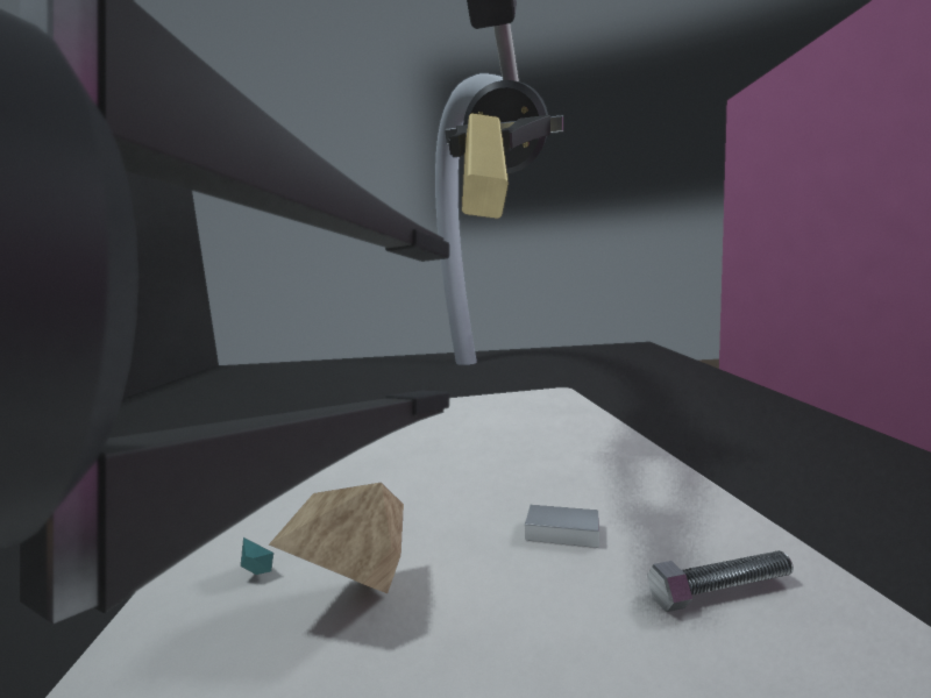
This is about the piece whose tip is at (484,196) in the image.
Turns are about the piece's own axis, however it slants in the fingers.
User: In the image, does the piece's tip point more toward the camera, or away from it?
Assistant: toward

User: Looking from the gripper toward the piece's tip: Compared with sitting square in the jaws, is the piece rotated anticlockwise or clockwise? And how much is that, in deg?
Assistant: anticlockwise, 17 deg

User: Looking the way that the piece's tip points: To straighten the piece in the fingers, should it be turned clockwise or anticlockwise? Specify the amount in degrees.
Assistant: clockwise, 17 deg

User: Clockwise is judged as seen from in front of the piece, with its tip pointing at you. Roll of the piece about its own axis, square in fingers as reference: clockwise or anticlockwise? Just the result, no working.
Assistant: clockwise

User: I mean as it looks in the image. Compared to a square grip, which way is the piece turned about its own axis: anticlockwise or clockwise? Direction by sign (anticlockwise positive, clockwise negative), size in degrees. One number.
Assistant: -17
